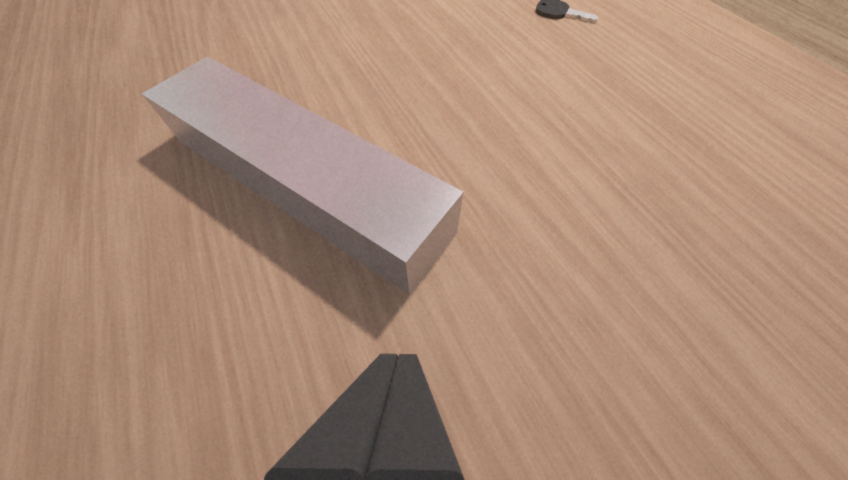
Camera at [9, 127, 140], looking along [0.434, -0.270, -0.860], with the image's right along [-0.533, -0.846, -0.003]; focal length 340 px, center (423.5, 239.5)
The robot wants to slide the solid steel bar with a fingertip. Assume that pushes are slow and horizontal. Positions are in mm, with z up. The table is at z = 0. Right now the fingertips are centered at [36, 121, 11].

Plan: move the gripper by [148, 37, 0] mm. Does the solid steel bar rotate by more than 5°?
No.

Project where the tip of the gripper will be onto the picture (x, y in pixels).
[195, 149]

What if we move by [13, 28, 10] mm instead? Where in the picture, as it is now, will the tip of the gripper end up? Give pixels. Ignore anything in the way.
[302, 366]

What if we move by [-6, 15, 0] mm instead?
[370, 397]

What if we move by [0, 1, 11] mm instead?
[393, 354]
